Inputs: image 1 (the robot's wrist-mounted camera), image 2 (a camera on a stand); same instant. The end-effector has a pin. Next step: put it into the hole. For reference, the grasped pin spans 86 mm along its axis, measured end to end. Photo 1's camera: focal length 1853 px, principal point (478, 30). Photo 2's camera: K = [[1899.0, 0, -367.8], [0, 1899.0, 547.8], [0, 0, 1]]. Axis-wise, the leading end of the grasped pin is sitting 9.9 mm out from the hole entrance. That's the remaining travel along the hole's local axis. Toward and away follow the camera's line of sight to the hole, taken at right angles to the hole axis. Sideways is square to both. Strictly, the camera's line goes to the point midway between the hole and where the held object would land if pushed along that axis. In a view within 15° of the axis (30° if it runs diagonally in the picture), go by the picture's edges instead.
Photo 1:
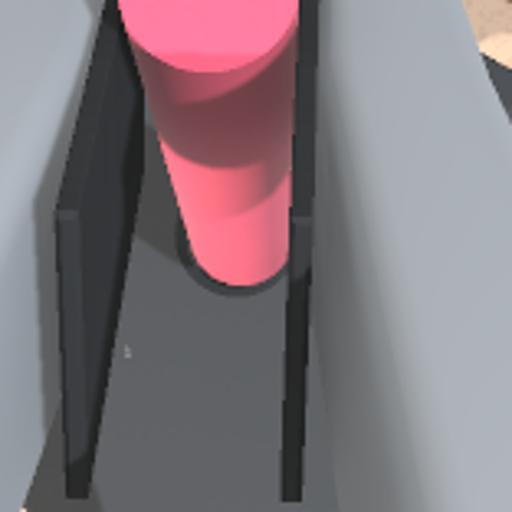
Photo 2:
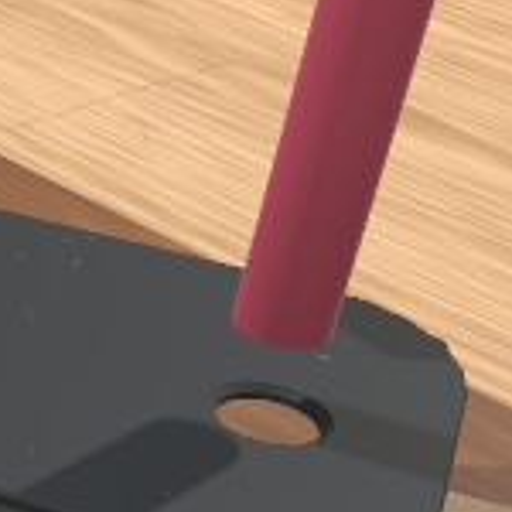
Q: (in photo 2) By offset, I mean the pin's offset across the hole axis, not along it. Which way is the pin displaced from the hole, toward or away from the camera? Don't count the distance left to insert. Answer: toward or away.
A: away
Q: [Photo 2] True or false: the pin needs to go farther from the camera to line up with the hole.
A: False
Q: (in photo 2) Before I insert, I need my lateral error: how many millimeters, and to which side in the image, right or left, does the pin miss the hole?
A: 1 mm, left
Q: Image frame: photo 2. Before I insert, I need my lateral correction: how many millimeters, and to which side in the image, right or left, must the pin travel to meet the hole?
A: 1 mm, right
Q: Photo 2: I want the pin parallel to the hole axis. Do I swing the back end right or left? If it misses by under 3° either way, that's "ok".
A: ok
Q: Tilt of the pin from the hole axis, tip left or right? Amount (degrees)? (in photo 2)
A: 0°
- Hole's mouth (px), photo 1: (238, 234)
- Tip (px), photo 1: (242, 234)
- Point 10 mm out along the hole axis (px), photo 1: (235, 218)
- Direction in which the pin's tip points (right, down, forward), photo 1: [-0.10, 0.28, 0.96]
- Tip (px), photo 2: (281, 325)
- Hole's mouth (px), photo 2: (270, 412)
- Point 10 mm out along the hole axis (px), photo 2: (293, 331)
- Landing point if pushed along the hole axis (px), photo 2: (258, 404)
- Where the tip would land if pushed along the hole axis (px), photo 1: (244, 248)
